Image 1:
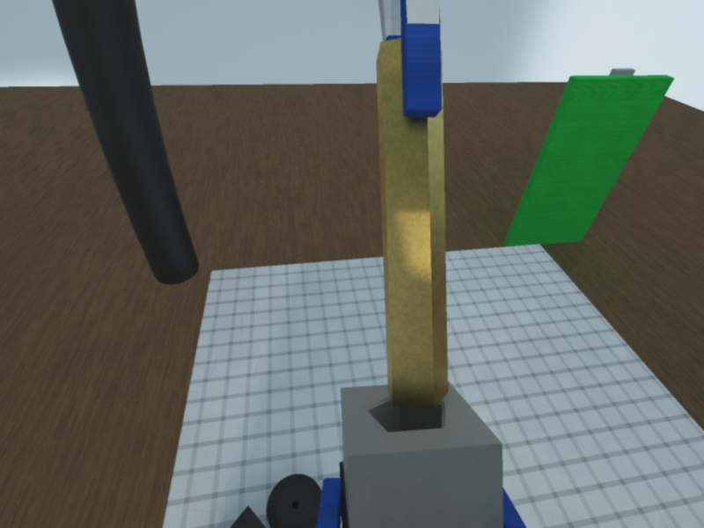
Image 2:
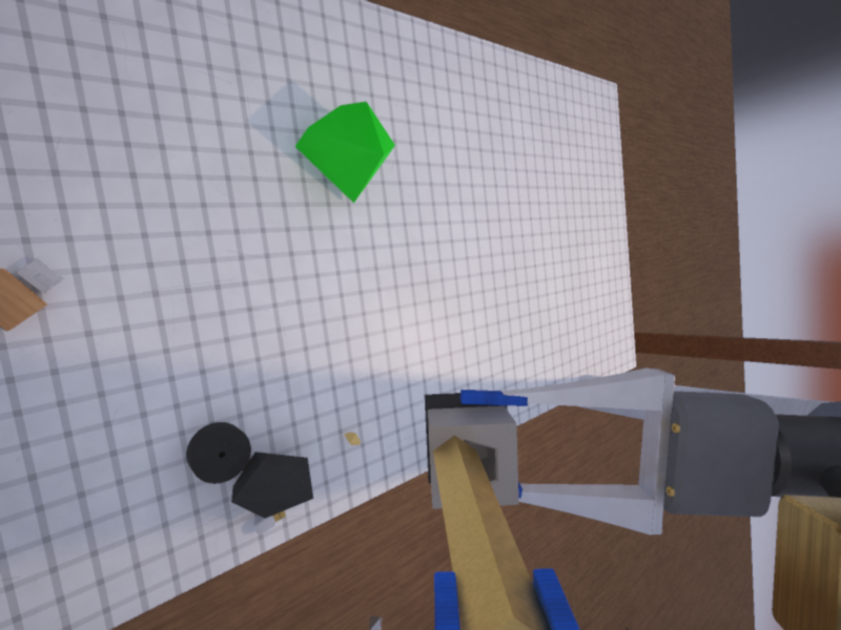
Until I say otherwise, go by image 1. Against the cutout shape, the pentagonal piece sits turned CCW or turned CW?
CW
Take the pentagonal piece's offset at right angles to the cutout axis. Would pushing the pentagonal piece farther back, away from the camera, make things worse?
Yes
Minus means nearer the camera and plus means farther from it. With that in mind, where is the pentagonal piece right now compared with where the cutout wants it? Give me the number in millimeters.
+10.3 mm
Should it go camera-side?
Yes.
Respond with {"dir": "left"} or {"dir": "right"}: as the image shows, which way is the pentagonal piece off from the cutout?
{"dir": "right"}
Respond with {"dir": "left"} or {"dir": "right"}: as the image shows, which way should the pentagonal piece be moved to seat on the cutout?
{"dir": "left"}
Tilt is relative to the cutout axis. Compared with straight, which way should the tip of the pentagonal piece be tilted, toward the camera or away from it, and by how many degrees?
Toward the camera, 2.0°
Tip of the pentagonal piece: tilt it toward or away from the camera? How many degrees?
Toward, 2.0°
